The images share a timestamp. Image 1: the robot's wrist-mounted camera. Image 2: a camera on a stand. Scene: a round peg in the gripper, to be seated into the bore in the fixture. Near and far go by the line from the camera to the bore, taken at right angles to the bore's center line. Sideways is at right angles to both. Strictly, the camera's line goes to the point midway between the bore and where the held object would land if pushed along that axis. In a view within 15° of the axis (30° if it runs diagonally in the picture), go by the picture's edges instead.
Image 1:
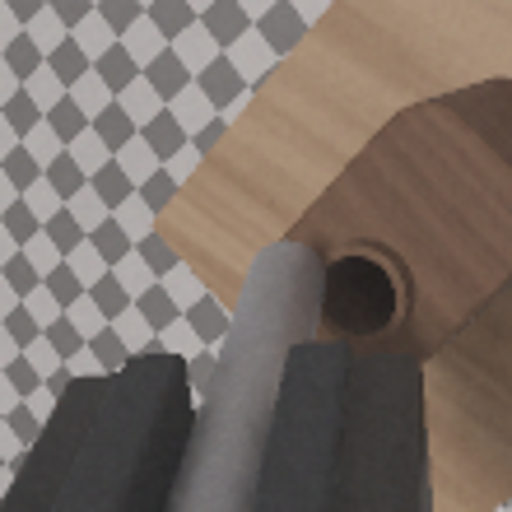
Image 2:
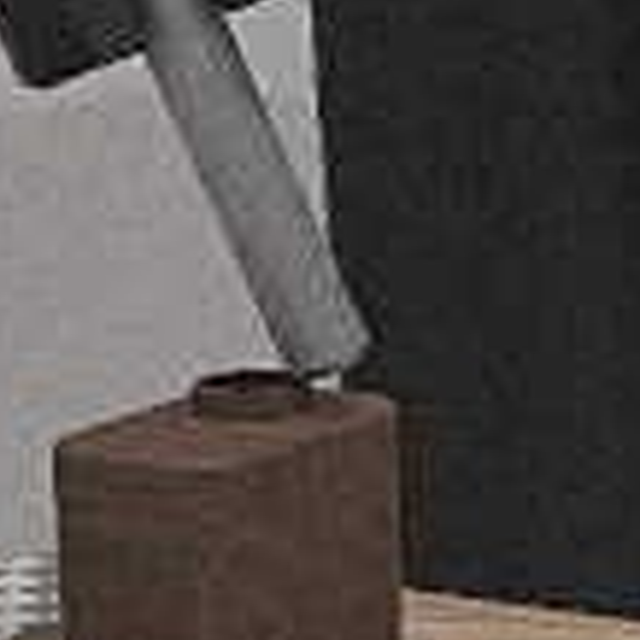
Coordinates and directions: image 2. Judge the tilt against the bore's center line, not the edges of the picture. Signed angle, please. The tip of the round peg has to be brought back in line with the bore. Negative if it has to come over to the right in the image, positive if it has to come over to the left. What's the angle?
22°
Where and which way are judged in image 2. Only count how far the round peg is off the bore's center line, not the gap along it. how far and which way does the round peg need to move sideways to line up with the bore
8.9 mm left
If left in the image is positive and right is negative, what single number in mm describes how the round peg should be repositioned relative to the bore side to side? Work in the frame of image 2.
+8.9 mm
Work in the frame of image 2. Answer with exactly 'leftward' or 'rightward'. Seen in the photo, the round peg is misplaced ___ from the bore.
rightward
